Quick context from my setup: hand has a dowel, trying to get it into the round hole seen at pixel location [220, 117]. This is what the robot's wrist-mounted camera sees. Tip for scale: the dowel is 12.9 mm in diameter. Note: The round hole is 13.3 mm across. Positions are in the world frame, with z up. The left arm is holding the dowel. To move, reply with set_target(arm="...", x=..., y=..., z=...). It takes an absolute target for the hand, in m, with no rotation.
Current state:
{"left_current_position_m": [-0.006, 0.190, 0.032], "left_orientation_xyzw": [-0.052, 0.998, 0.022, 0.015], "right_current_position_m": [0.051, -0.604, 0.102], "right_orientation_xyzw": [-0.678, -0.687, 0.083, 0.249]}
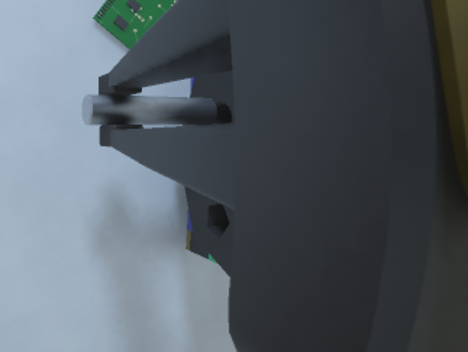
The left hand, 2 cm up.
set_target(arm="left", x=-0.006, y=0.190, z=0.052)
